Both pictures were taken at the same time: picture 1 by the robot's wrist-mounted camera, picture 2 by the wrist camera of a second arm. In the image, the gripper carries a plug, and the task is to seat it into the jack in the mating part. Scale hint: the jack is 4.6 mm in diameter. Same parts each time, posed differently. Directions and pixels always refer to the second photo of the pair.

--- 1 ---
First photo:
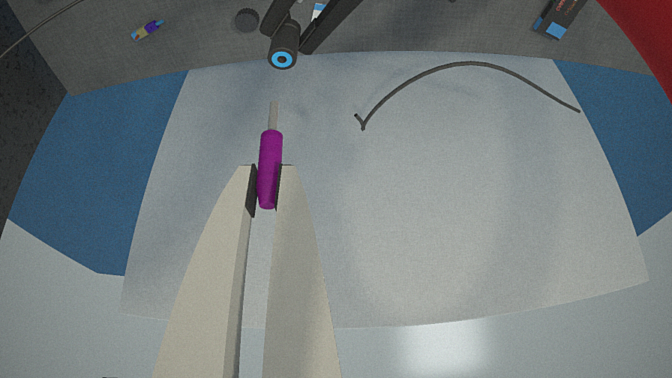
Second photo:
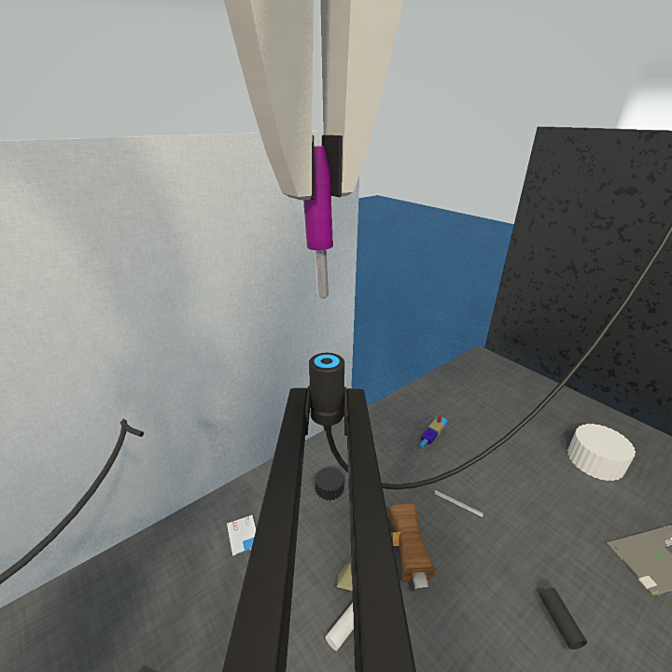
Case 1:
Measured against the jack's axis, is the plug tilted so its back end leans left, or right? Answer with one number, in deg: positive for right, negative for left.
-2.4
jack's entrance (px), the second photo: (326, 361)
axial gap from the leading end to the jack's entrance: 24.9 mm

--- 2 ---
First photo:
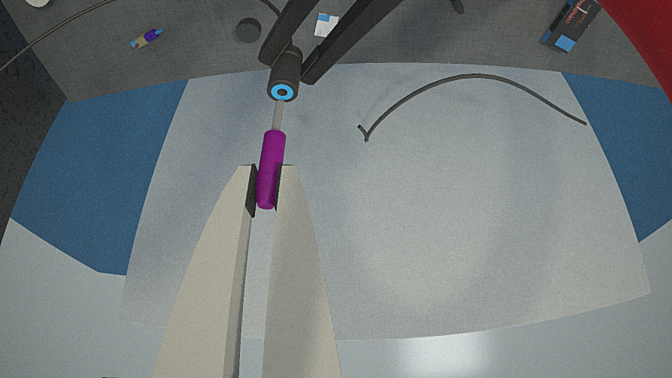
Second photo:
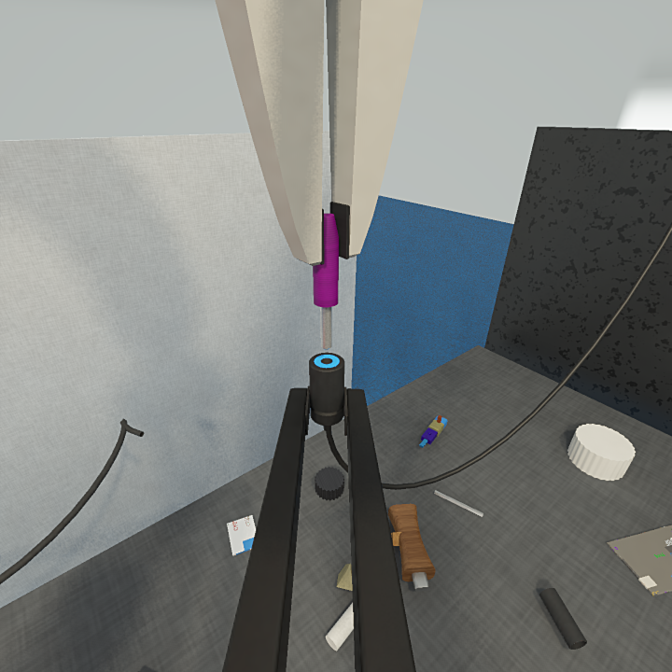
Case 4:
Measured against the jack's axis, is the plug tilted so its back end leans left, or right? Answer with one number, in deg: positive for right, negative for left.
-0.1
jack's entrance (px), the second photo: (326, 361)
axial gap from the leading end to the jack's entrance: 5.8 mm
